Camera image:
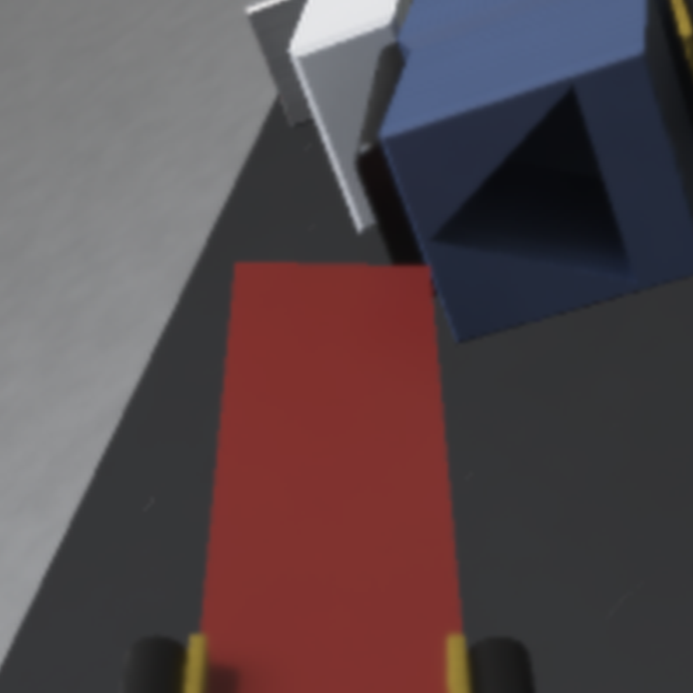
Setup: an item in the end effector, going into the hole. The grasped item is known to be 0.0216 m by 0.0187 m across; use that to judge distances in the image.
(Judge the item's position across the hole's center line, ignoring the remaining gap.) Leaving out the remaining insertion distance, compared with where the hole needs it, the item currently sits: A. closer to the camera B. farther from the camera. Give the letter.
B
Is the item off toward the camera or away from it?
away
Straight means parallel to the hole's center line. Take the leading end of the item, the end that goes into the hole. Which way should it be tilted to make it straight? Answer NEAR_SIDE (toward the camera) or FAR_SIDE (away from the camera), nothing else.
FAR_SIDE
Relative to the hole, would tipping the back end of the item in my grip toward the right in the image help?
No
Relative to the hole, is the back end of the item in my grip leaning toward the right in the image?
Yes
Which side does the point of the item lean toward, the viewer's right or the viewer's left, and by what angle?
The viewer's left, 9°
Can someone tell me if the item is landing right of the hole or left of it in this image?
It's landing left of it.
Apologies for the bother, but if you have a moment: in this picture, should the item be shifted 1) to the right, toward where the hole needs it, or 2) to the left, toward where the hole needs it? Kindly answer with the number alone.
1
